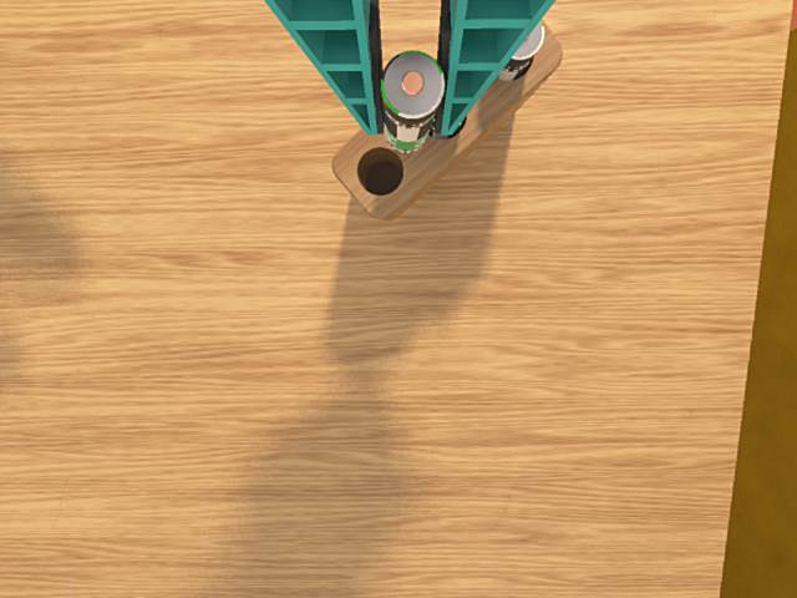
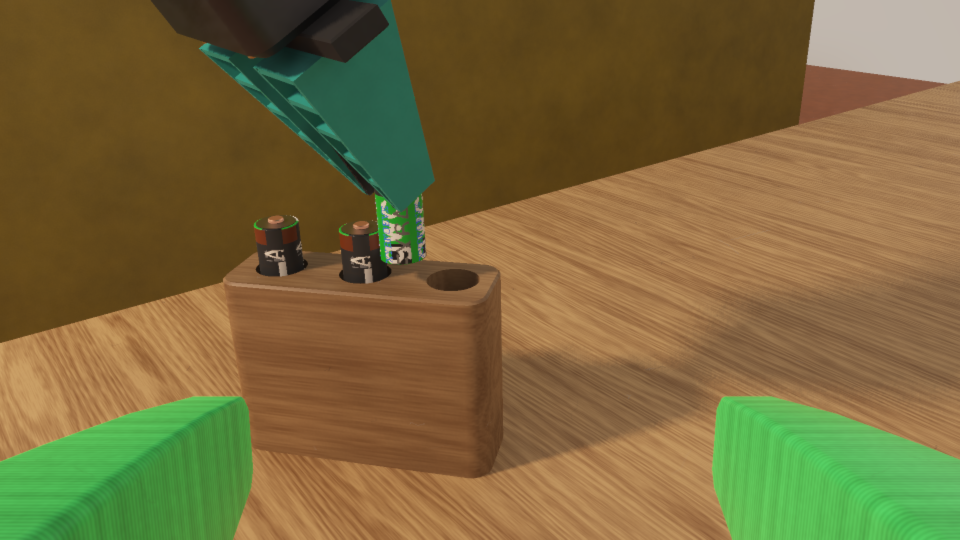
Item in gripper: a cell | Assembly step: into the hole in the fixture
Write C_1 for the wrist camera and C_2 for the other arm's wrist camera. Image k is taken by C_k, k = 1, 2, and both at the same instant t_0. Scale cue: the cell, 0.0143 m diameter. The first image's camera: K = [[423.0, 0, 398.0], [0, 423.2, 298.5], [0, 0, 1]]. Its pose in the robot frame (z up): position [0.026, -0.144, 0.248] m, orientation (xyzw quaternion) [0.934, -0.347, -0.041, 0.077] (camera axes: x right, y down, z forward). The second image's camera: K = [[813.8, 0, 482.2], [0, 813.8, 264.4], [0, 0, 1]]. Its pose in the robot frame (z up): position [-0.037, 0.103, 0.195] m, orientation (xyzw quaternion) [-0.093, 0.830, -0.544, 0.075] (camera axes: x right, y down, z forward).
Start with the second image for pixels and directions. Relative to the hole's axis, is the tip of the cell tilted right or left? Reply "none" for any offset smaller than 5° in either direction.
none

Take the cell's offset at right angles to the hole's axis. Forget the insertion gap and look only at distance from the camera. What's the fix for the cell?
Move it toward the camera.

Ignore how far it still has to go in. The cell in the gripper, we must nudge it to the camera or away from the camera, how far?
To the camera, 1.9 mm.

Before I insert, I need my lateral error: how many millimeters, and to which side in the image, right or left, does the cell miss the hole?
15.1 mm, left
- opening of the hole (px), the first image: [380, 171]
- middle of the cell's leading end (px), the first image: [406, 131]
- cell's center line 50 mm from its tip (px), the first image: [412, 84]
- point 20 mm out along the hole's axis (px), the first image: [376, 163]
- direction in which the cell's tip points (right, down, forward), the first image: [-0.01, -0.18, 0.98]
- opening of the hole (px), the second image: [453, 279]
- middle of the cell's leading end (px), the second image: [403, 257]
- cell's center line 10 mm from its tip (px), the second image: [401, 227]
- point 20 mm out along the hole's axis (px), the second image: [450, 220]
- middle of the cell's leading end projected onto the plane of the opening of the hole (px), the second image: [405, 279]
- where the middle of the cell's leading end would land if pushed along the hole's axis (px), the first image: [406, 136]
